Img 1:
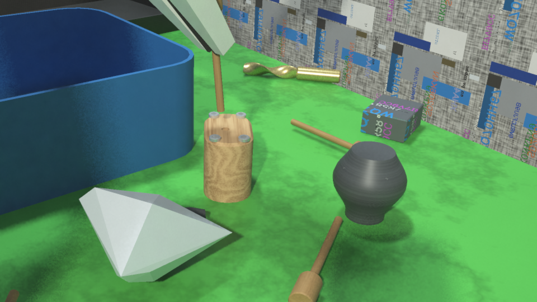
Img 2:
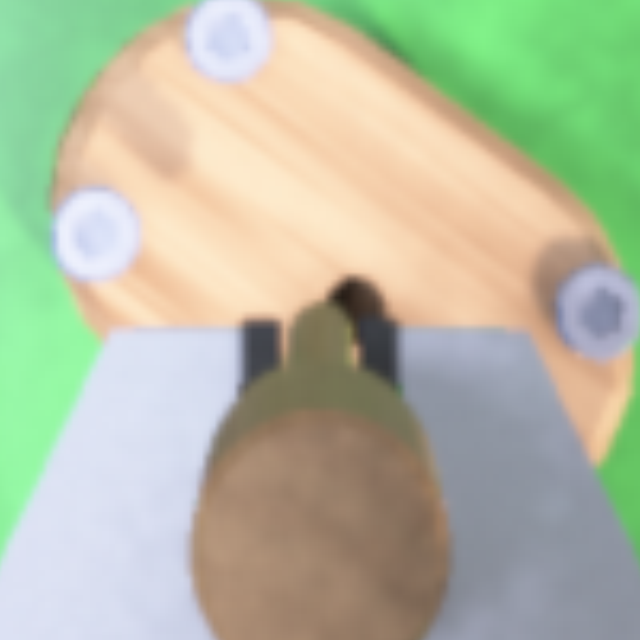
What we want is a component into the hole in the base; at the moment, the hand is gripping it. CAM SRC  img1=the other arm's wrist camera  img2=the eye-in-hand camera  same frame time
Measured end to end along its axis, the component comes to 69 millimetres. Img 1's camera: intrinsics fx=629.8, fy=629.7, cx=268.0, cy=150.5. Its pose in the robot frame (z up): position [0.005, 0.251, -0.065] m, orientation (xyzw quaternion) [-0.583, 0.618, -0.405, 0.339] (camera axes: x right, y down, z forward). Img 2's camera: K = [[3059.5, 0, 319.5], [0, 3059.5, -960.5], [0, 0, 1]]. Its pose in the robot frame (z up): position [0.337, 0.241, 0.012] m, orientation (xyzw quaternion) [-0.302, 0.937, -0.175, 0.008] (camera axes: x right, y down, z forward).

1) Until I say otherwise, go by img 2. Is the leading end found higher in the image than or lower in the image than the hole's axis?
lower

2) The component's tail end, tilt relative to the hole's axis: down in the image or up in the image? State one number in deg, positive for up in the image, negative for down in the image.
-3

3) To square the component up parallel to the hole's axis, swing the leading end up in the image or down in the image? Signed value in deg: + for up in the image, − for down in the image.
-3

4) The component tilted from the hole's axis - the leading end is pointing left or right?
right

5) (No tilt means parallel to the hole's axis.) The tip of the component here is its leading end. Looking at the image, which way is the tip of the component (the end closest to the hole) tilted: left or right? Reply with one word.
right
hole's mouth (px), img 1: [225, 129]
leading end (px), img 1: [220, 110]
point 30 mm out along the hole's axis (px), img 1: [226, 75]
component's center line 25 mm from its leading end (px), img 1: [216, 65]
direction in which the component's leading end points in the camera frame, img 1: [0.05, 0.91, 0.41]
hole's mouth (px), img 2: [354, 310]
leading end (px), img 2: [319, 336]
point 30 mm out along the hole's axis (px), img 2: [408, 340]
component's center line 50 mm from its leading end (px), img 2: [319, 473]
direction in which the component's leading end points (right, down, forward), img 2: [0.00, 0.28, 0.96]
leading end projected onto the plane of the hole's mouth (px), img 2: [306, 326]
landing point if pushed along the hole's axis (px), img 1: [220, 127]
